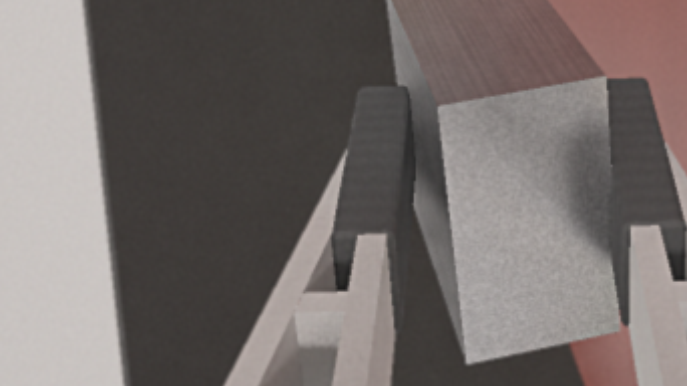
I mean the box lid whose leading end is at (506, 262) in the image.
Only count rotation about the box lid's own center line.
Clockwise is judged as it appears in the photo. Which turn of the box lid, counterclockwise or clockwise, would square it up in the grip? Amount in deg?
13 deg clockwise
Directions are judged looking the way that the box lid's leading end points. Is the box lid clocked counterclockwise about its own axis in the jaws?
yes
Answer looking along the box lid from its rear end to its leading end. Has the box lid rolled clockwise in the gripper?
no
